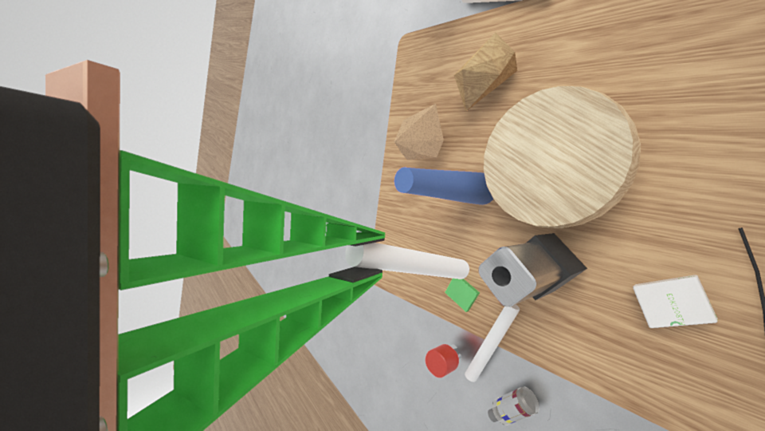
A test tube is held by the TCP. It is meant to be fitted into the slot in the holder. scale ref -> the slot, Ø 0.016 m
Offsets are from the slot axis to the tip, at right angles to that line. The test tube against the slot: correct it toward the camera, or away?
toward the camera
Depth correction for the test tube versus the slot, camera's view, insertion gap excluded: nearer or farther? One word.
nearer
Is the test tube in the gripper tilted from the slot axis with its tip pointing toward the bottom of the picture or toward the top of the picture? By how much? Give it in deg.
down, 10.3°
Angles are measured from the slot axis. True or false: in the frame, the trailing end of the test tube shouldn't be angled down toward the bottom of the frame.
False
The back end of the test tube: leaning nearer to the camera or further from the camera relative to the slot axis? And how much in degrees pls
nearer, 5.0°
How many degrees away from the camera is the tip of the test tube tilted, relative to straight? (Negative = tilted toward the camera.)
5.0°
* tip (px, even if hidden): (461, 269)
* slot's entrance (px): (501, 276)
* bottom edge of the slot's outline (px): (504, 286)
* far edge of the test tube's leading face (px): (453, 271)
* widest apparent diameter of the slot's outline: 21 px
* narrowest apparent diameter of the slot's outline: 18 px
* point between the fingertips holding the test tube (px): (372, 253)
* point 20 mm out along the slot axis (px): (488, 279)
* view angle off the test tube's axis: 30.3°
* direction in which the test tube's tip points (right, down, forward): [0.69, 0.20, 0.70]
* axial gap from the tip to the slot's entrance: 28.6 mm
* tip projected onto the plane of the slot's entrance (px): (480, 265)
